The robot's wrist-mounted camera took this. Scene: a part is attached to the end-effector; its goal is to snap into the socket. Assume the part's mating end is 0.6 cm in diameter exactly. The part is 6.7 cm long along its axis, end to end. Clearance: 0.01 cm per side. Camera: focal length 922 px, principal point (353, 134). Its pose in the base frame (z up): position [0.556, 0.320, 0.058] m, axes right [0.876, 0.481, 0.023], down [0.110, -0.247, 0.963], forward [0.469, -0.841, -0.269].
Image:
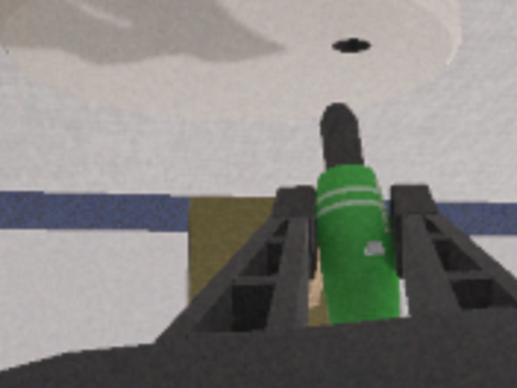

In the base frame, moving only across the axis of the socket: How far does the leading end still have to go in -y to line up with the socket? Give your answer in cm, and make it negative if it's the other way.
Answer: -0.1
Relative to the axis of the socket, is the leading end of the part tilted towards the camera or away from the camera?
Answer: Away
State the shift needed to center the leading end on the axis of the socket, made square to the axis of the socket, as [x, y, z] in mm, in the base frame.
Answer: [2.2, 1.3, 0.0]
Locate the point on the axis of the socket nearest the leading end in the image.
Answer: (353, 107)
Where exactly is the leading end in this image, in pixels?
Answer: (336, 108)
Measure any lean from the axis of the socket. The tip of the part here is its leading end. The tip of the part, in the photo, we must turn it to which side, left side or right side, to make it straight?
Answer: right
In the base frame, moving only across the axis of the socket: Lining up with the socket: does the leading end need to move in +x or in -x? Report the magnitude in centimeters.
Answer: +x, 0.2 cm
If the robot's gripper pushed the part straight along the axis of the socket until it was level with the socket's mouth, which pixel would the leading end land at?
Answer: (335, 46)
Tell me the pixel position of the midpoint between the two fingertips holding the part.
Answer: (353, 213)
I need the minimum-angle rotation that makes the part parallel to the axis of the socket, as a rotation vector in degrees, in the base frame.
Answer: [12, 0, 0]
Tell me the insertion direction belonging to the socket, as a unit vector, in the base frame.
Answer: [0.00, 0.00, -1.00]
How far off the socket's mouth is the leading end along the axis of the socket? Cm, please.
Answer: 1.0 cm
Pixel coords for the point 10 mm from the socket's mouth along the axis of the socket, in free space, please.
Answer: (353, 106)
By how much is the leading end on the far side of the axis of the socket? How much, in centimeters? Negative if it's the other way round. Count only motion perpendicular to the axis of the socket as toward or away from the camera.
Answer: 0.0
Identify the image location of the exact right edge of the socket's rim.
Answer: (371, 45)
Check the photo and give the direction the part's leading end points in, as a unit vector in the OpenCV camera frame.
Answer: [-0.13, -0.89, 0.44]
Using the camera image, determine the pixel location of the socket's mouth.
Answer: (351, 46)
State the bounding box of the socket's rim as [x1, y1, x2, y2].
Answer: [331, 38, 371, 53]
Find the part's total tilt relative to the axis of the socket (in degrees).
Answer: 12 degrees
